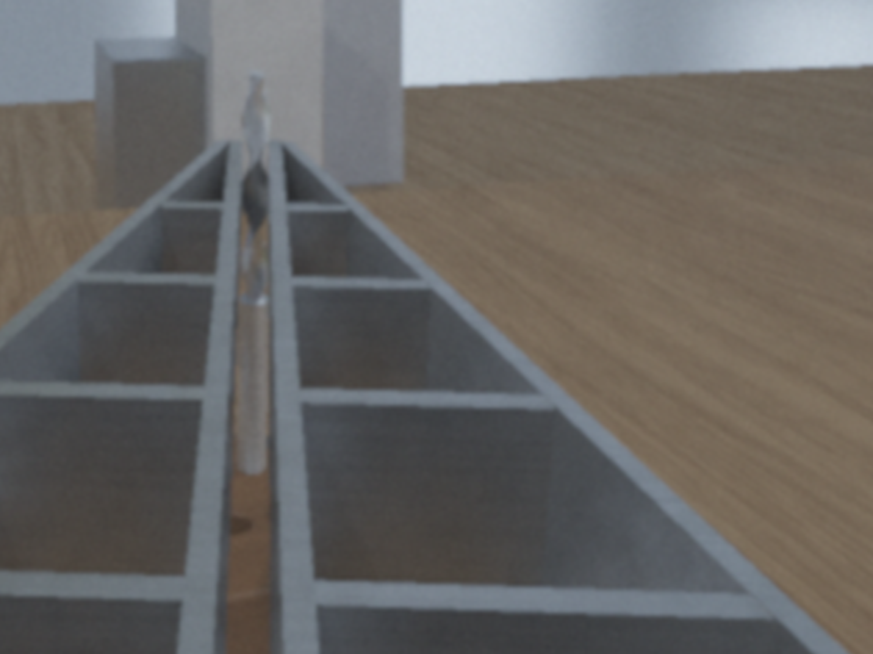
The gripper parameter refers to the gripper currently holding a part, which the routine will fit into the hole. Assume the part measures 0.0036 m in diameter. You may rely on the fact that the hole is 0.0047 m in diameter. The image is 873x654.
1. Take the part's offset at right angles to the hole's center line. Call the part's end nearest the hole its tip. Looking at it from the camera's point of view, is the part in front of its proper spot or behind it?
front
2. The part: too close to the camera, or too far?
Too close
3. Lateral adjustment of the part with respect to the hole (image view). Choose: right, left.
Left
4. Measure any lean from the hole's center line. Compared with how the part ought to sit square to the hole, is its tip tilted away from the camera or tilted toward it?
Away from the camera
